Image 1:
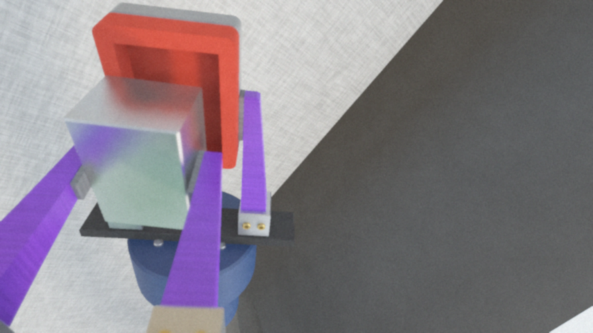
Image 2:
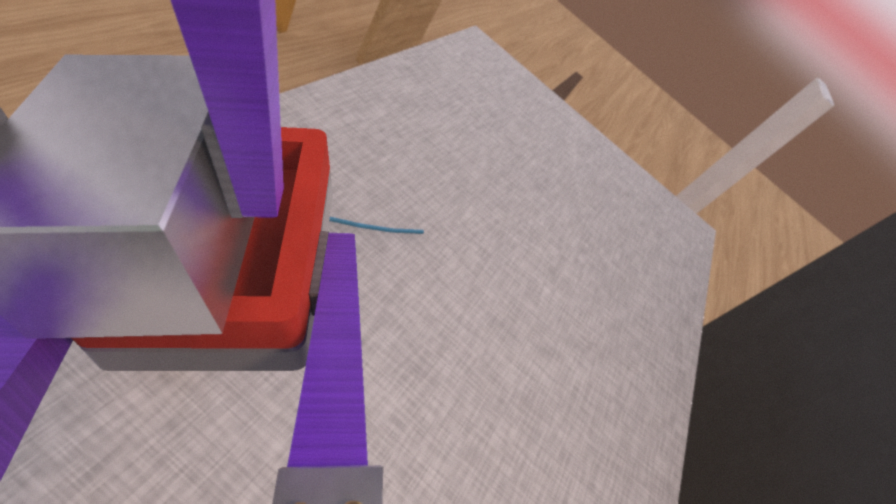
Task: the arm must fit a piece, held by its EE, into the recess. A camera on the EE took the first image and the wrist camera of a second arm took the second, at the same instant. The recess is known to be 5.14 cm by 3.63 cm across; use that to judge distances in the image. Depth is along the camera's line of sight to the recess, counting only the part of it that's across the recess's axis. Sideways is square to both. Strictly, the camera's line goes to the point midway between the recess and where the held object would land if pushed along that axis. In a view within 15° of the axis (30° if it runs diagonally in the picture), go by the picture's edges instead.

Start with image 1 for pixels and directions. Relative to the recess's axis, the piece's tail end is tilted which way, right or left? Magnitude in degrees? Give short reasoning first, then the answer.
Leading end at [164, 134]
20 mm back along its center line: [146, 165]
If it were straight, that would be at [150, 166]
The difference has a component of 3.9 px left
At about 2.84 px/mm, that's 3.9 / 2.84 = 1.4 mm
Its tail end leans asin(1.4 / 20) = 4° that way, so its leading end points right
Answer: 4° left
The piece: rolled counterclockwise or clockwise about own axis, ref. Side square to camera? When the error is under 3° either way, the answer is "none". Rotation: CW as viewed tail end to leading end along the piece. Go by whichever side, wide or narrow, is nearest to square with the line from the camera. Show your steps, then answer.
Across its leading end, its midline runs from [123, 129] to [204, 139]
Square to the camera, that would run from [124, 113] to [200, 153]
So it's rolled about 29° counterclockwise
Answer: counterclockwise
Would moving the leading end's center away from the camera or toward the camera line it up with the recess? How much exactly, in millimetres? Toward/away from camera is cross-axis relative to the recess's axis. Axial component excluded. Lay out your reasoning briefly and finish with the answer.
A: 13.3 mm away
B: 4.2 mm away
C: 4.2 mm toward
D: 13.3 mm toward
Image 1: leading end at [164, 134], recess at [175, 109]
Image 2: leading end at [168, 238], recess at [211, 206]
Let g be the gap along the axis, d the offset away from image 1's camera, and s the offset to the right in image 1
s ≈ -0.3 mm
In image 1 it looks 11.6 mm out along the axis: 0.61 g + 0.79 d = 11.6
In image 2 it looks -4.2 mm out along the axis: 0.73 g - 0.43 d - 0.53 s = -4.2
Solving: g = 1.8 mm, d = 13.3 mm
Answer: D
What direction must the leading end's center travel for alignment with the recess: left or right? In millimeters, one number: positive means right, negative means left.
0.3
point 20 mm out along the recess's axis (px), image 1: [162, 140]
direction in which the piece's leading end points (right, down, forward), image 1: [0.04, -0.67, 0.75]
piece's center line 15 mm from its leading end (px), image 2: [139, 187]
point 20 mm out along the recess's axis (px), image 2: [186, 139]
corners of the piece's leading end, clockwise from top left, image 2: [129, 167], [267, 166], [220, 332], [34, 337]
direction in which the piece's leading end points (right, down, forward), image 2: [-0.03, 0.65, 0.76]
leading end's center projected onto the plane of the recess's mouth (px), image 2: [171, 244]
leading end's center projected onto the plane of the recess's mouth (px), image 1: [165, 131]
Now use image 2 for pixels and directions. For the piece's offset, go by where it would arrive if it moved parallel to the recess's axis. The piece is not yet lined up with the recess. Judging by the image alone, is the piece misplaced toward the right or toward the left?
Toward the left
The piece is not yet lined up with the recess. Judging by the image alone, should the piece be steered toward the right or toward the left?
Toward the right
